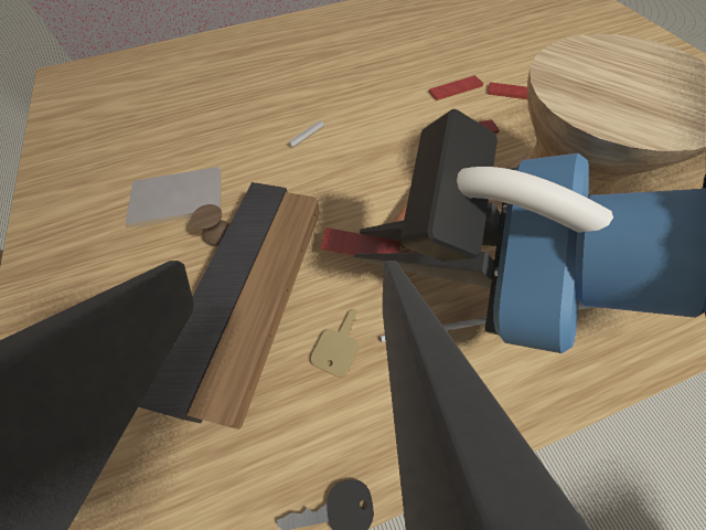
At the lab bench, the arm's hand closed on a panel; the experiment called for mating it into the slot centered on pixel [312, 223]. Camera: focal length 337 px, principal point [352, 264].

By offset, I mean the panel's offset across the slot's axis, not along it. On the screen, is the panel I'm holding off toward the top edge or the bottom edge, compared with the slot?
bottom
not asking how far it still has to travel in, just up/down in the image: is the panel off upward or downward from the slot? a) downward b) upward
a
